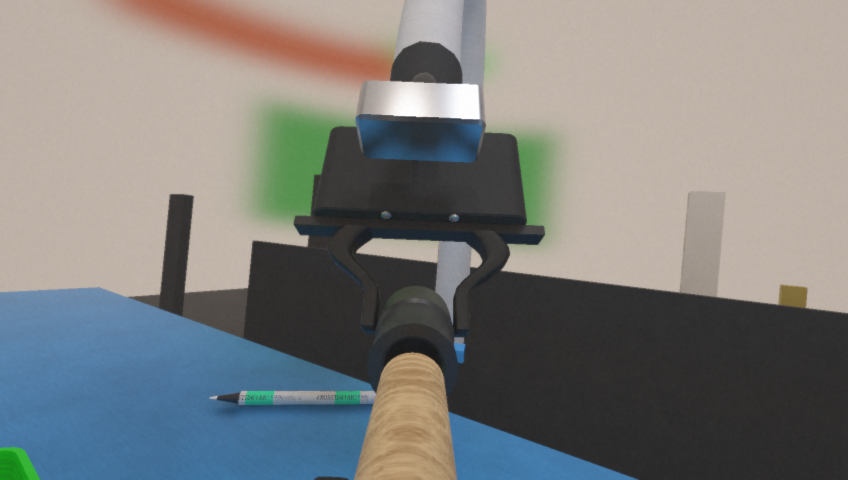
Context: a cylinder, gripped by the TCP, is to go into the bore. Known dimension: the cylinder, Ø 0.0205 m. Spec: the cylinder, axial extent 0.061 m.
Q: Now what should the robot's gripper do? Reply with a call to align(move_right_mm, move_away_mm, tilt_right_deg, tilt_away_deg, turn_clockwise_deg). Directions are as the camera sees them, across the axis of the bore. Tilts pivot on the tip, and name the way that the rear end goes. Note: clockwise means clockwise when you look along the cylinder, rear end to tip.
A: align(-0.1, 0.0, 0, 0, 0)
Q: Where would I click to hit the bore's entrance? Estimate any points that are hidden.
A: [412, 368]
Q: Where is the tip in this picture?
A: [412, 381]
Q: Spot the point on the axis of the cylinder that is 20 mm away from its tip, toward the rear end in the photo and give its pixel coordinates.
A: [409, 417]
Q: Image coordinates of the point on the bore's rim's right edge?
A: [442, 370]
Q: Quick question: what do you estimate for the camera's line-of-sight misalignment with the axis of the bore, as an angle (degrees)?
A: 24.5
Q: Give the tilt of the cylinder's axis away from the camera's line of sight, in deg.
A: 26.4
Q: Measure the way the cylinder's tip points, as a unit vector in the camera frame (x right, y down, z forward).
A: [0.00, -0.07, 1.00]
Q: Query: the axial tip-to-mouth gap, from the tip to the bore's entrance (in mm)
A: 9.4
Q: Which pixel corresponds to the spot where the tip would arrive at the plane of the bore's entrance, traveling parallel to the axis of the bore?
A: [413, 368]
